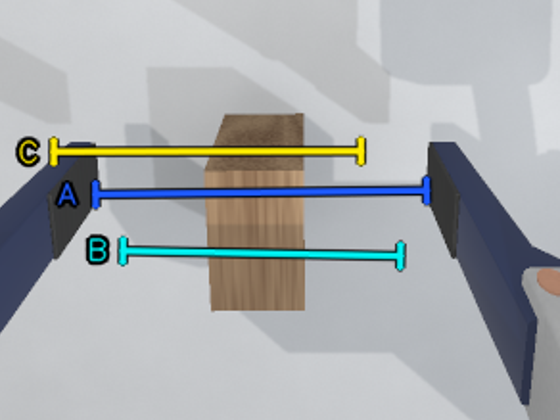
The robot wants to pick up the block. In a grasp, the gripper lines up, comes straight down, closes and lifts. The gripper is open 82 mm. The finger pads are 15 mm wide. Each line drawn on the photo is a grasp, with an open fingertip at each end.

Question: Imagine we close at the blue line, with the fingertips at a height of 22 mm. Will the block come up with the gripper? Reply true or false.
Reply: true
